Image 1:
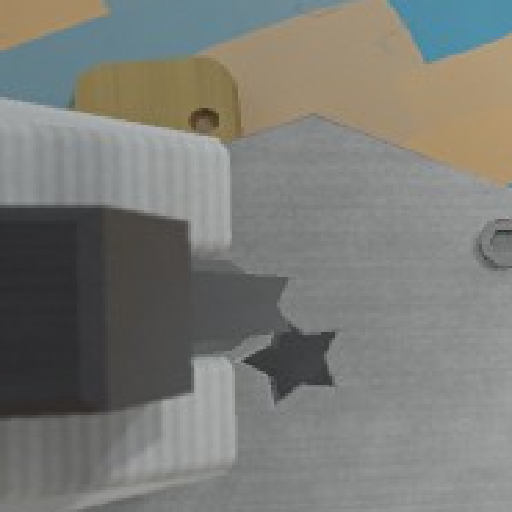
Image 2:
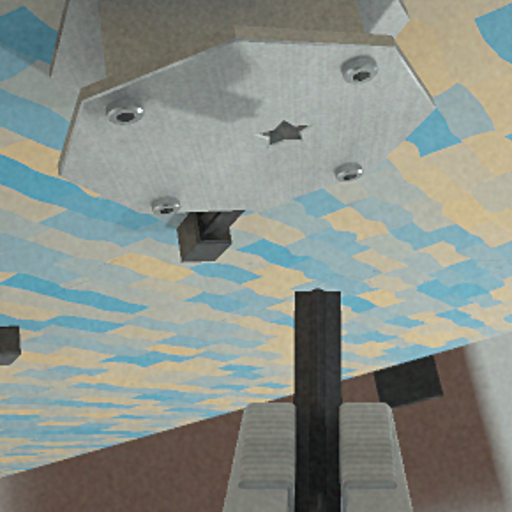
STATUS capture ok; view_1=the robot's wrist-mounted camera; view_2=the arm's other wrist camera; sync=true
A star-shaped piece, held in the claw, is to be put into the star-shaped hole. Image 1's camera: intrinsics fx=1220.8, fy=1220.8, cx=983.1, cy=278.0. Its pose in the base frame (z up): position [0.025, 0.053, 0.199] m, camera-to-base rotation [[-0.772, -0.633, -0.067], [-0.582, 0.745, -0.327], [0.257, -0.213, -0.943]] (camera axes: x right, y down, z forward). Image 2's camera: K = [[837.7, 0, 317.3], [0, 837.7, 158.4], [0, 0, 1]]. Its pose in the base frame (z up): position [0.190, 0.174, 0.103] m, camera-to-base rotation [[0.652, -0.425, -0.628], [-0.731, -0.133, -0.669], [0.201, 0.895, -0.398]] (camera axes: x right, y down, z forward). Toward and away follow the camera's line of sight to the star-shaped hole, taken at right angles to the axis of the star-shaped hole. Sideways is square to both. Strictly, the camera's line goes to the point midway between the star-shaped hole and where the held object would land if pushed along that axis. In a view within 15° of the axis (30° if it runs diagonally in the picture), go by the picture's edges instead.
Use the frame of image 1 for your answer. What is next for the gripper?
Swing the star-shaped piece's back end 8 deg toward the top of the picture and 9 deg further from the camera, pivoting on its tip. Move the star-shaped piece 2.6 mm toward the bottom of the picture and 3.5 mm further from the camera. Then slide it straight in.
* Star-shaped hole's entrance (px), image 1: x=292, y=359
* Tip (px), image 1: x=247, y=305
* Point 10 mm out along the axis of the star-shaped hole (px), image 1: x=269, y=346
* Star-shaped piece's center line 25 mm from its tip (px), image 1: x=169, y=307
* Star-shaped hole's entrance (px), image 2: x=284, y=134
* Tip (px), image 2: x=317, y=293
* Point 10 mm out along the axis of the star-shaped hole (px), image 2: x=293, y=176
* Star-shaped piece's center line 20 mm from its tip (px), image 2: x=317, y=396
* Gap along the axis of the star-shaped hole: 34.0 mm
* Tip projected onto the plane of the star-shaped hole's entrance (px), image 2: x=286, y=142
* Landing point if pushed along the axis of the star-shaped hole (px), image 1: x=329, y=356
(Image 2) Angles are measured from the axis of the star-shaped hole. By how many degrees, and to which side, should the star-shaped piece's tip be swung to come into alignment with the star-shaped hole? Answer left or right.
12 degrees, left
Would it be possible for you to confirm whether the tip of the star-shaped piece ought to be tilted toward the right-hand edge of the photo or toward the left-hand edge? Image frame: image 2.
It ought to be tilted toward the left-hand edge.
